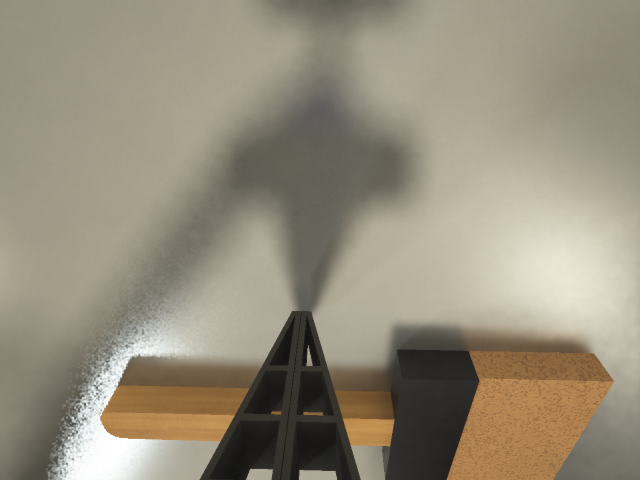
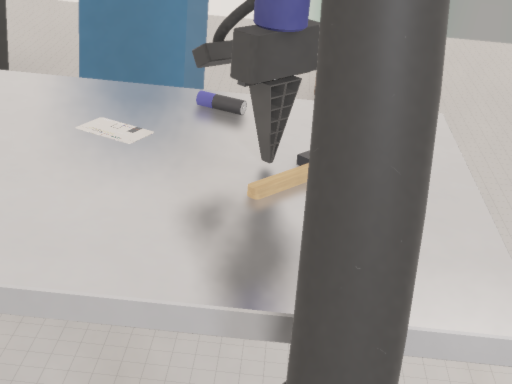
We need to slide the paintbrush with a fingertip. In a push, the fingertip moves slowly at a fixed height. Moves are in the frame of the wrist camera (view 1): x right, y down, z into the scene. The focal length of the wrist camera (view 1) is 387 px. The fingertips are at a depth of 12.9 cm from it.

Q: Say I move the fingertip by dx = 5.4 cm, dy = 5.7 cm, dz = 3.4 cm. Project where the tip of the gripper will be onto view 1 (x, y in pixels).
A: (434, 442)

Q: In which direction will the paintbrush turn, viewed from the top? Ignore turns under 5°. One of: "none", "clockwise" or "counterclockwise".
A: none
